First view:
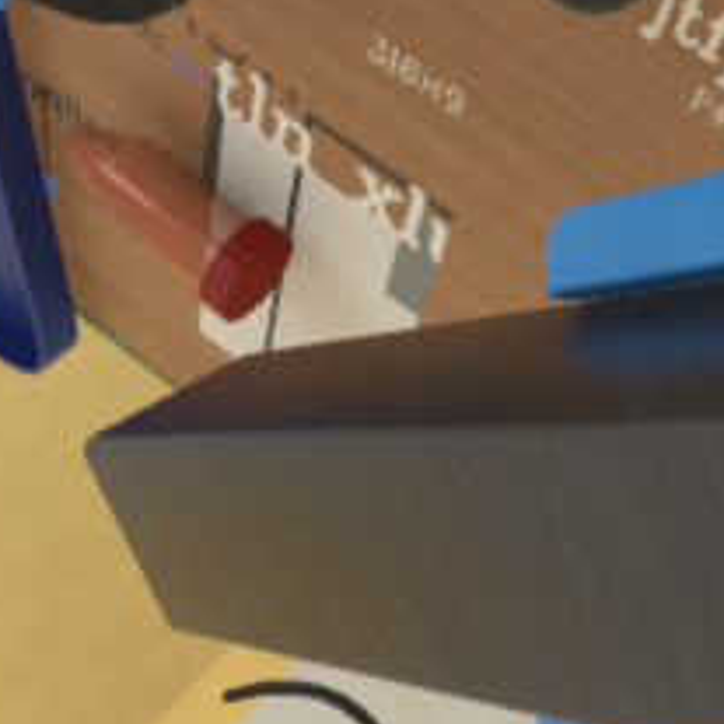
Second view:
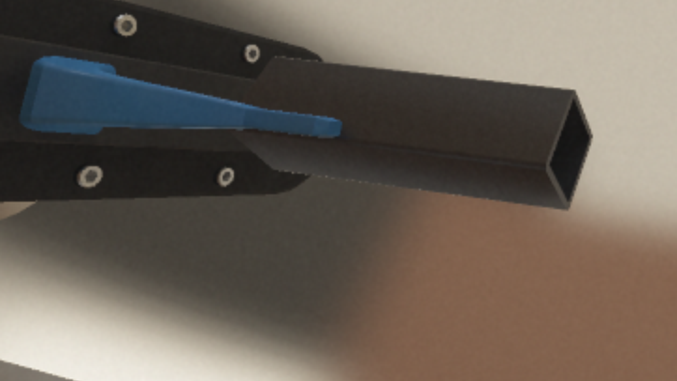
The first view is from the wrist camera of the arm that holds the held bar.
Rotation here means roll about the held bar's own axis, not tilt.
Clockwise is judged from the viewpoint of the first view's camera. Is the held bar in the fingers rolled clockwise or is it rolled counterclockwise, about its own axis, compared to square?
counterclockwise

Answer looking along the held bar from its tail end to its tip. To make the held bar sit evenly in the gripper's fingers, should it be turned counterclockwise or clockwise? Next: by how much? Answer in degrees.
clockwise, 29°
